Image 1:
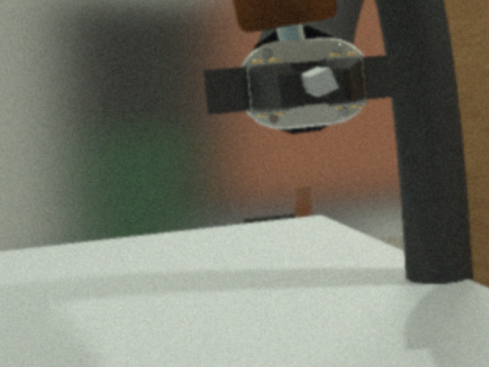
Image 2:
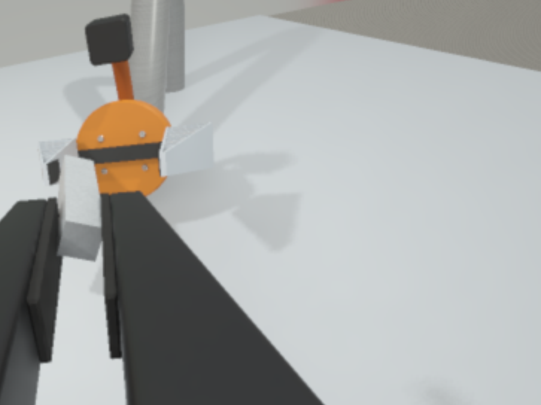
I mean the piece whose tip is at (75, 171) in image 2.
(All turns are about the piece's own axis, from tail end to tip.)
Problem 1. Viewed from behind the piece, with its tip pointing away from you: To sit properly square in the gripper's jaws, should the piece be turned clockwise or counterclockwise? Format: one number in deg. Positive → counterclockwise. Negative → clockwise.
+19

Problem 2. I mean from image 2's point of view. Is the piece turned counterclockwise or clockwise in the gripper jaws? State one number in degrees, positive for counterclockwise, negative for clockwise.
-19

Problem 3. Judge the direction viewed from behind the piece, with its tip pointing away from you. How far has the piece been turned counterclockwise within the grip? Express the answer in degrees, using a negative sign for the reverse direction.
-19
